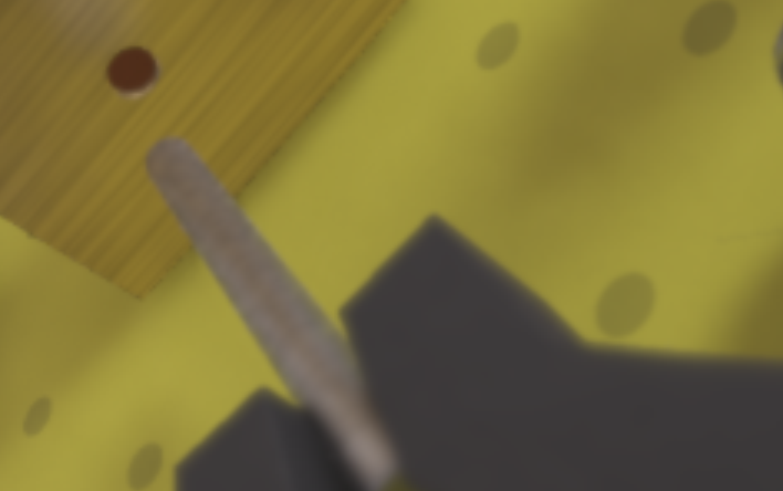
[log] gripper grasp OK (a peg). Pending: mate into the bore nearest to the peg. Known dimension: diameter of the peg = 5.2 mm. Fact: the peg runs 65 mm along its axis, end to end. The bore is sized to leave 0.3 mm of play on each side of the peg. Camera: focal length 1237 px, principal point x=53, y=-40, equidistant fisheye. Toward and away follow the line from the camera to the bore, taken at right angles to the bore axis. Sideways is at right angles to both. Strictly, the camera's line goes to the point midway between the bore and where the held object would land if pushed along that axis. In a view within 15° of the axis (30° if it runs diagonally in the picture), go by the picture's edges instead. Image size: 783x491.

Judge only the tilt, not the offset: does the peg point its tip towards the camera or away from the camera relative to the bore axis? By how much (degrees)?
away, 11°

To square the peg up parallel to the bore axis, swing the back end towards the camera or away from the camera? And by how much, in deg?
away, 11°

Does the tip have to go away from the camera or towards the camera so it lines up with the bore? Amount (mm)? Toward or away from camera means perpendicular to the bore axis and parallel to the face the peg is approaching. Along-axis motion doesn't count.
towards, 3.0 mm

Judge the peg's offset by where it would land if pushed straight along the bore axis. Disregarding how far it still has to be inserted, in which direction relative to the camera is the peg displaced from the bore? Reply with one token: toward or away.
away

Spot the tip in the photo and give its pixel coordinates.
x=169, y=160

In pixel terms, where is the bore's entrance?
x=132, y=72

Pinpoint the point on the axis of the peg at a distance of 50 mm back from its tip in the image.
x=327, y=378

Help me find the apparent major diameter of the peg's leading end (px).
51 px

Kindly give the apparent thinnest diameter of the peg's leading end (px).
47 px

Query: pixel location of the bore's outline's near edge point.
x=122, y=52

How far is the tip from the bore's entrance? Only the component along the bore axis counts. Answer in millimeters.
15.4 mm

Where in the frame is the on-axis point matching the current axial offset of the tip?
x=165, y=134

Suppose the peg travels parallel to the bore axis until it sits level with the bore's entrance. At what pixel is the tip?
x=136, y=96
